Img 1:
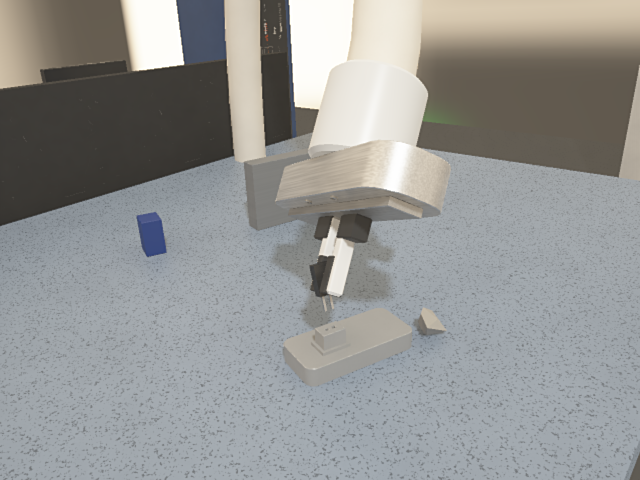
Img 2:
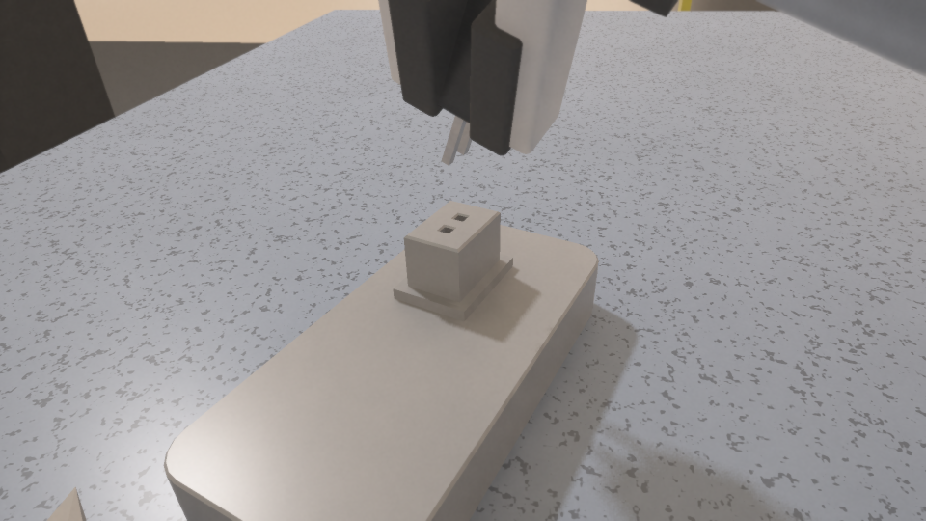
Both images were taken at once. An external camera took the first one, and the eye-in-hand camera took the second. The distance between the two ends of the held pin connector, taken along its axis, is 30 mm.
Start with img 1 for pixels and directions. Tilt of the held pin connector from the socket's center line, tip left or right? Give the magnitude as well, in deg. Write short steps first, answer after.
Tip at [329, 309]
20 mm back along its center line: [322, 278]
If it were straight, that would be at [328, 281]
The difference has a component of 5.7 px left
At about 1.63 px/mm, that's 5.7 / 1.63 = 3.5 mm
Its tail end leans asin(3.5 / 20) = 10° that way, so its tip points right
Answer: 10° right

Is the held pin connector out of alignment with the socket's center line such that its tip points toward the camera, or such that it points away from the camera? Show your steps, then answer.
If it were straight, the held pin connector would be seen about 59° from end-on
It's seen about 77° from end-on
Its tail end leans 77 - 59 = 18° away from the camera, so its tip points toward the camera
Answer: Toward

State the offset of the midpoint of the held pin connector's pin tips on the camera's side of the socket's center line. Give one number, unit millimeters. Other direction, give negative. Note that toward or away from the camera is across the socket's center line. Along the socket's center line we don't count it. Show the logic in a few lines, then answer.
Img 1: tip at [329, 309], socket at [330, 328]
Img 2: tip at [454, 156], socket at [453, 223]
Let g be the gap along the axis, d the offset away from img 1's camera, and s the offset to the right in img 1
s ≈ -0.3 mm
In img 1 it looks 11.3 mm out along the axis: 0.84 g + 0.54 d = 11.3
In img 2 it looks 11.2 mm out along the axis: 0.88 g - 0.42 d - 0.23 s = 11.2
Solving: g = 13.0 mm, d = 0.7 mm
Answer: -0.7
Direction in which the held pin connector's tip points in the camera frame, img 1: [0.21, 0.97, 0.10]
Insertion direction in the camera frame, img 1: [0.03, 0.92, 0.40]
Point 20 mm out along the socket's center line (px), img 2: [450, 115]
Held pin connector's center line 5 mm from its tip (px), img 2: [462, 131]
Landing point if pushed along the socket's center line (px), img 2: [456, 223]
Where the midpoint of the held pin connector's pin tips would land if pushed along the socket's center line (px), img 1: [329, 327]

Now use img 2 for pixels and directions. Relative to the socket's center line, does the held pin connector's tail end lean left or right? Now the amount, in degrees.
17° right

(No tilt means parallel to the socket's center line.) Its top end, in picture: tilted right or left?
right
